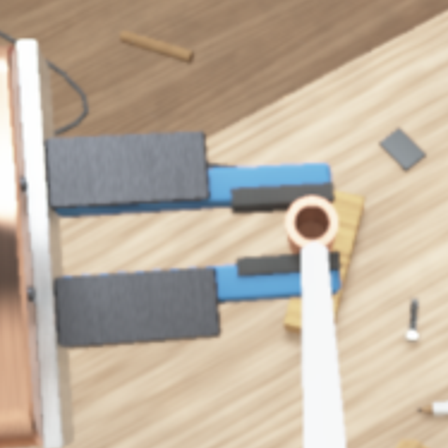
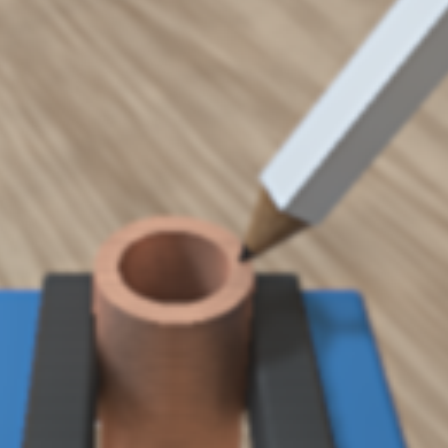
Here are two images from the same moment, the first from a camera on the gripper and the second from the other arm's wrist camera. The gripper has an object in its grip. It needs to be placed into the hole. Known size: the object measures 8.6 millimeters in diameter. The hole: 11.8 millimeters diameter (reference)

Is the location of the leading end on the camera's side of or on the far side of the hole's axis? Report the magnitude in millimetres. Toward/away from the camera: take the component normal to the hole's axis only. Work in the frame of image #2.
0.6 mm to the far side

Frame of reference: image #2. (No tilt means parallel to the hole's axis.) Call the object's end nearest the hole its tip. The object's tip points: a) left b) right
a

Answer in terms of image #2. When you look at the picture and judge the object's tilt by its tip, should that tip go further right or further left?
The tip should go further right.
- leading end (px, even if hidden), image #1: (313, 243)
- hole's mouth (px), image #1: (312, 222)
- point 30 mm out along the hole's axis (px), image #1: (313, 201)
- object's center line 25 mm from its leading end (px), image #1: (315, 271)
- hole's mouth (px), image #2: (173, 266)
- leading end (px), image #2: (241, 261)
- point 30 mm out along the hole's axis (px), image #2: (179, 12)
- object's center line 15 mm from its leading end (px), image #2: (322, 162)
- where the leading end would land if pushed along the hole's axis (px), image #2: (241, 266)
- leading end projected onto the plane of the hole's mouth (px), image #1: (313, 244)

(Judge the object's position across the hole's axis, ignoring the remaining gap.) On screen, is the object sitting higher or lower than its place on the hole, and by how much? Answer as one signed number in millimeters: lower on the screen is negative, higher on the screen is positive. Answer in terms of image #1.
-7.0 mm

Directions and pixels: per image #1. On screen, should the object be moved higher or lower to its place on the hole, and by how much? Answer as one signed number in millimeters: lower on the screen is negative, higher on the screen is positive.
+7.0 mm

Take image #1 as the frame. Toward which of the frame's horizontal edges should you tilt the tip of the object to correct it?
Toward the bottom edge

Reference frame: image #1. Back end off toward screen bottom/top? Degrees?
Toward screen bottom, 29°
